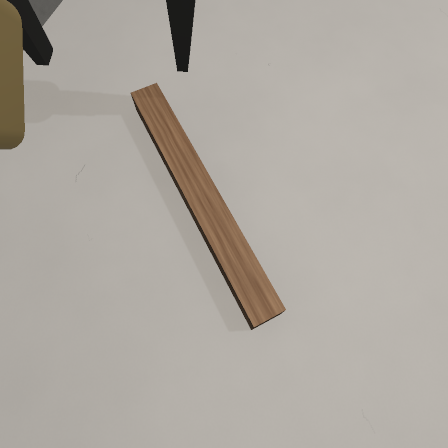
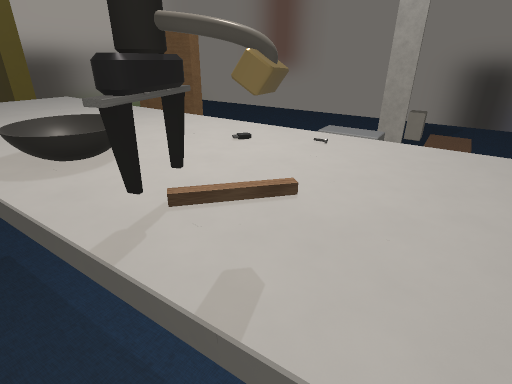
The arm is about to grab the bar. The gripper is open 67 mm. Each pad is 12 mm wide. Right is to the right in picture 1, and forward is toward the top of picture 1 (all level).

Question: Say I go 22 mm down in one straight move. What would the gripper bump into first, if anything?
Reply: Nothing
